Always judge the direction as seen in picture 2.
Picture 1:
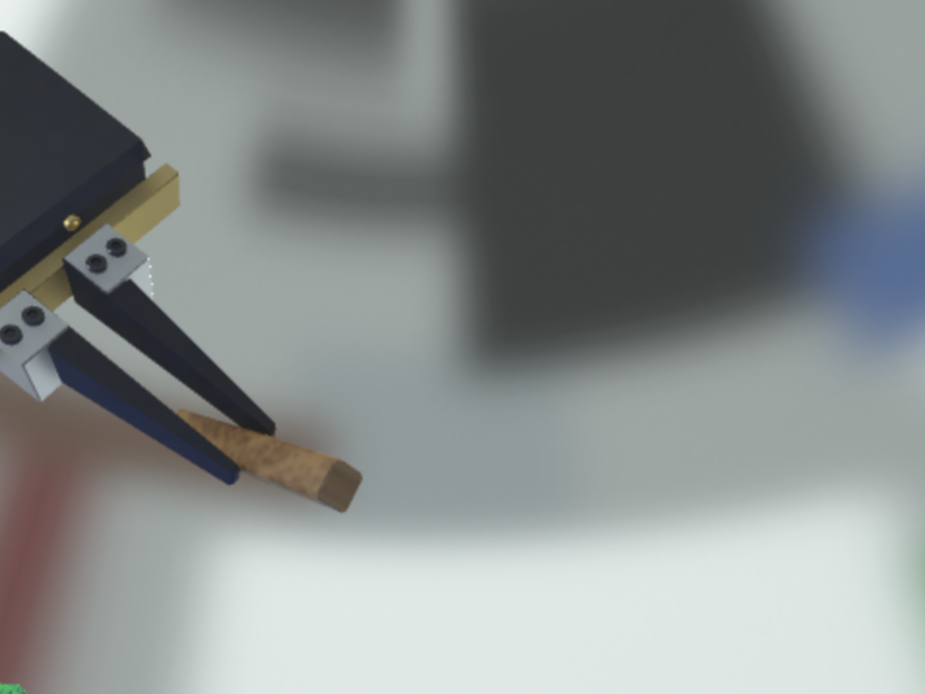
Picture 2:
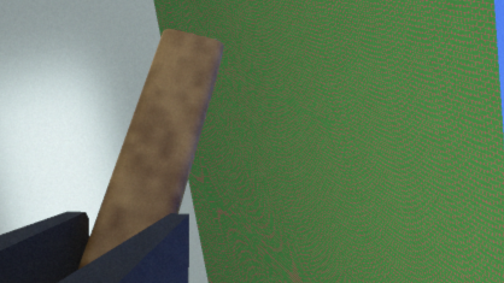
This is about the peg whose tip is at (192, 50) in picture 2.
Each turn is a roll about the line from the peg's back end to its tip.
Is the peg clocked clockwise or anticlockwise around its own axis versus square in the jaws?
Clockwise
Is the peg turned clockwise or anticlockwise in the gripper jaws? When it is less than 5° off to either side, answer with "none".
Clockwise
